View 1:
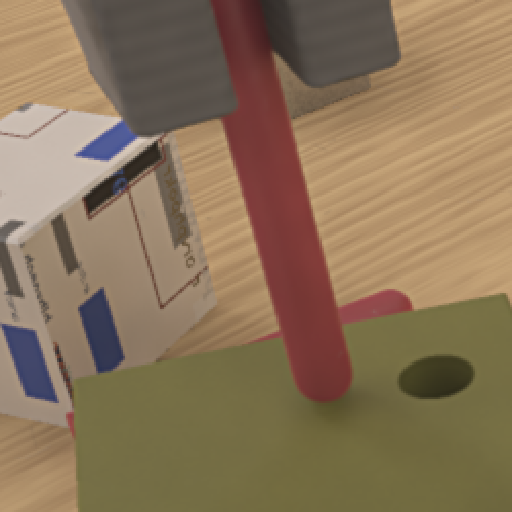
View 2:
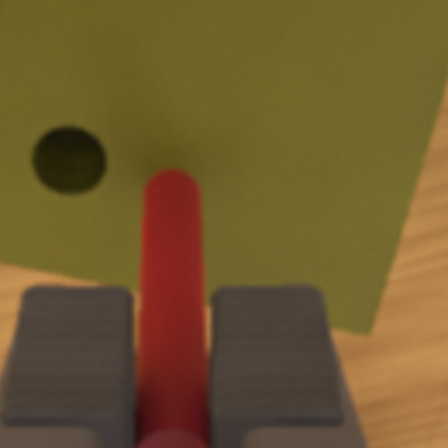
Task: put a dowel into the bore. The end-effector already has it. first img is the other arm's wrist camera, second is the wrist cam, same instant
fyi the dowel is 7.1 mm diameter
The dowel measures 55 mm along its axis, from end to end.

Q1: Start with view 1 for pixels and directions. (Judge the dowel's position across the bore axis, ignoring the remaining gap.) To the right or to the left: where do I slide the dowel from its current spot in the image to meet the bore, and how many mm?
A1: To the right, 13 mm

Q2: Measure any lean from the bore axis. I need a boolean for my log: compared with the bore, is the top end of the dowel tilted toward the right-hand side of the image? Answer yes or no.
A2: no

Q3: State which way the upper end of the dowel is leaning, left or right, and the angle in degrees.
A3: Left, 2 degrees
